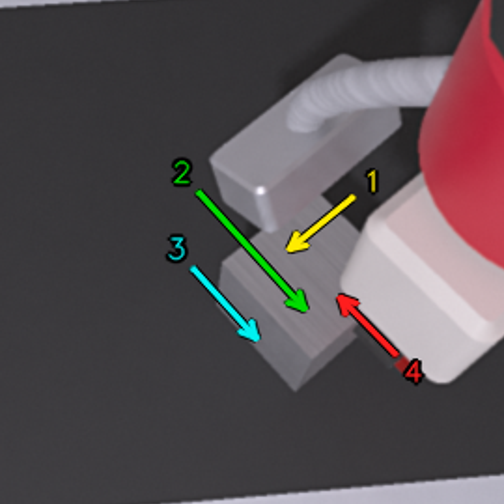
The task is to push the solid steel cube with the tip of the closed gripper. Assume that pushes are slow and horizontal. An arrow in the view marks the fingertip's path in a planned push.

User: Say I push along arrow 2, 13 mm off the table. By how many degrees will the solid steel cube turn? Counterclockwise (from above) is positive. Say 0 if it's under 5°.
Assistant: 0
